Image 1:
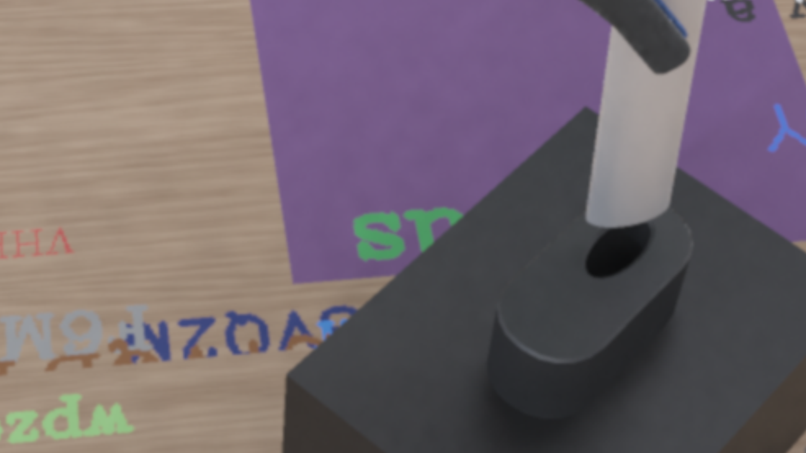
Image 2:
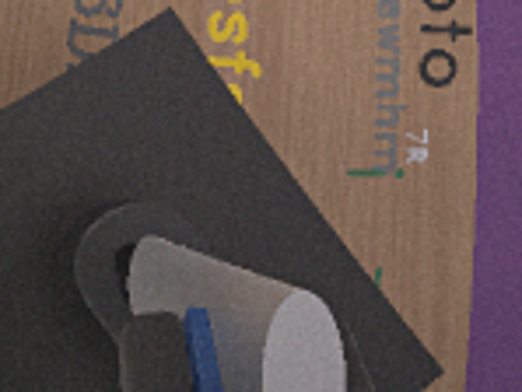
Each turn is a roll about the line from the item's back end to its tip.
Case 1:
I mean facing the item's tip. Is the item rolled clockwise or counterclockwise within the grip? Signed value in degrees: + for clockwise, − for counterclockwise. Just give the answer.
9
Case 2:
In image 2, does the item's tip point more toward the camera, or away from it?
Away
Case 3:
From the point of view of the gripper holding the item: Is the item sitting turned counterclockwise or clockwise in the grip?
Counterclockwise
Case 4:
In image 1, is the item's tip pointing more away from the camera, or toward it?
Away
